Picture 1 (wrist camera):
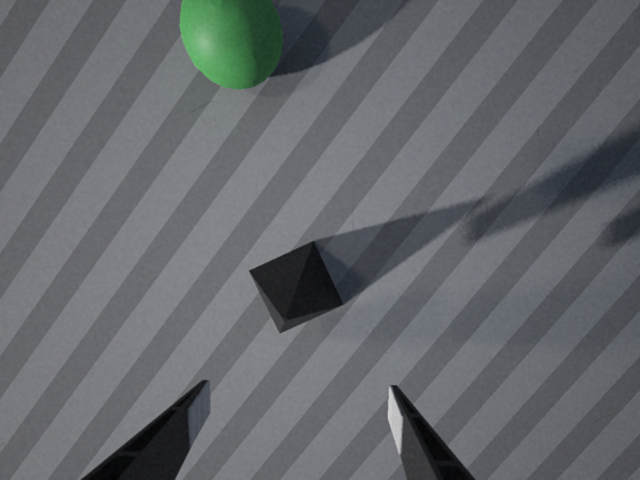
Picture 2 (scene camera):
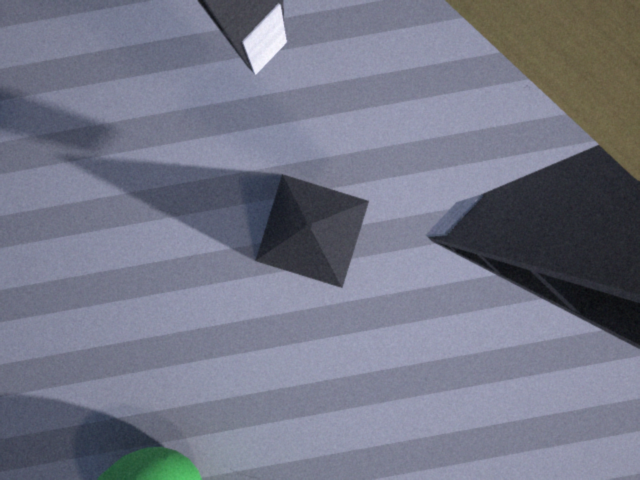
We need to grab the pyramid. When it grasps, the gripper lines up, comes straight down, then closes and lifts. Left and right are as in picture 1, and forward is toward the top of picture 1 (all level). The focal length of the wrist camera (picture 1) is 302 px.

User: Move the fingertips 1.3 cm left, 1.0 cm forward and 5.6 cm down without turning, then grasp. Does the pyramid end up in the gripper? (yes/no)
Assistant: no
